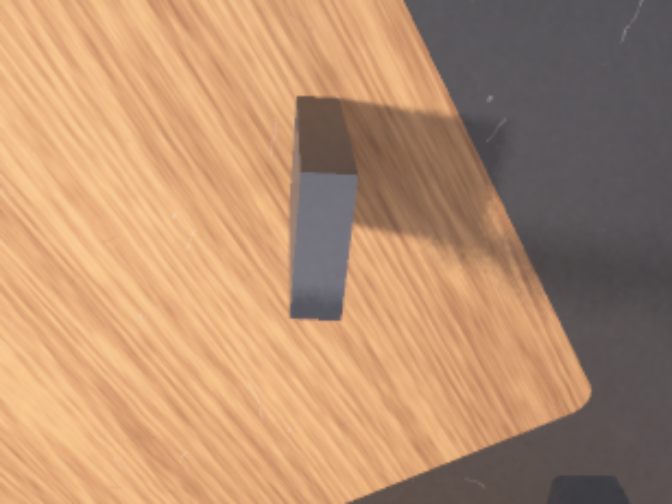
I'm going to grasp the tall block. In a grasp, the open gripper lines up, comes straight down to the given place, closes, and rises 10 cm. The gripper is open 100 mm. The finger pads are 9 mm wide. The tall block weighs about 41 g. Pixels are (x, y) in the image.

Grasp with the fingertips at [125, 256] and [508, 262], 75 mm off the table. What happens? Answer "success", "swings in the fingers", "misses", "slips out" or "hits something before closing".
misses
